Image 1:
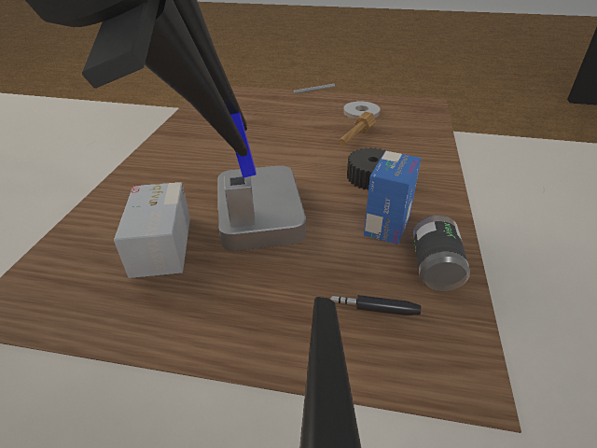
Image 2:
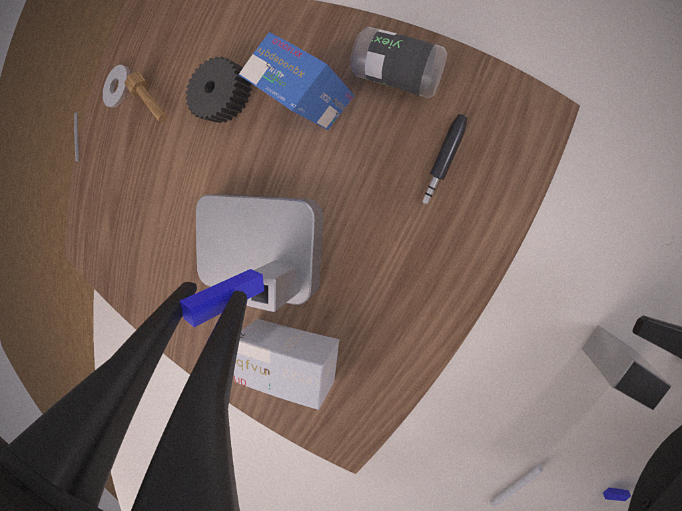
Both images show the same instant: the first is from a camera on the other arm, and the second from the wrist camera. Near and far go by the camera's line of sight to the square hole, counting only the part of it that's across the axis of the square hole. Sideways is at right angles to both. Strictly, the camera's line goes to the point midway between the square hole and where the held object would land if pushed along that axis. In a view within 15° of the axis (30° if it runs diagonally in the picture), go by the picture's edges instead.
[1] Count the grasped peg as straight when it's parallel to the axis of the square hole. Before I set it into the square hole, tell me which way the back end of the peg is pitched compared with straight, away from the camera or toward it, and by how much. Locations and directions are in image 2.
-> Away from the camera by 21°

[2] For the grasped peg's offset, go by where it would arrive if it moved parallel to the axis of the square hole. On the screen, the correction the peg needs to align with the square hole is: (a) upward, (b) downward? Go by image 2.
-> (b) downward

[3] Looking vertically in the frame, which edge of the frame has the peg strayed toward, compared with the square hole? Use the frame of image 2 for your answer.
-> The top edge

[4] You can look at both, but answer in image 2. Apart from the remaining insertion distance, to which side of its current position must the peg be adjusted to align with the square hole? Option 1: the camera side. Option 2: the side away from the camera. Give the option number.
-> 2

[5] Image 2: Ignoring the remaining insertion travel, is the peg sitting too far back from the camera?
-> No.
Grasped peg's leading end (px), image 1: [249, 175]
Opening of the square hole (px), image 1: [237, 180]
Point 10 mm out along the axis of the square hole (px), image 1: [235, 165]
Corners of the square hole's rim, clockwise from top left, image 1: [230, 177], [244, 176], [245, 183], [230, 185]
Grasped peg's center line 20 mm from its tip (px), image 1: [240, 141]
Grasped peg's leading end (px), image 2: [257, 279]
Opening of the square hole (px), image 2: [259, 293]
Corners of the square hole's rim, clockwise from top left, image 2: [251, 282], [267, 285], [267, 303], [251, 300]
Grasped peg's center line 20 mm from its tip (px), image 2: [218, 298]
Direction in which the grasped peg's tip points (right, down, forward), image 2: [0.58, -0.30, 0.76]
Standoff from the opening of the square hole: 3.8 mm
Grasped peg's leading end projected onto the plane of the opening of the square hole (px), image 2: [261, 277]
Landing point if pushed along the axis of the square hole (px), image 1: [250, 180]

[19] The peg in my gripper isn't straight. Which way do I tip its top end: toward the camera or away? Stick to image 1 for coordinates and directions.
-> Toward the camera.

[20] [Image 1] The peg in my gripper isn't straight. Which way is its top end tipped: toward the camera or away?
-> Away from the camera.
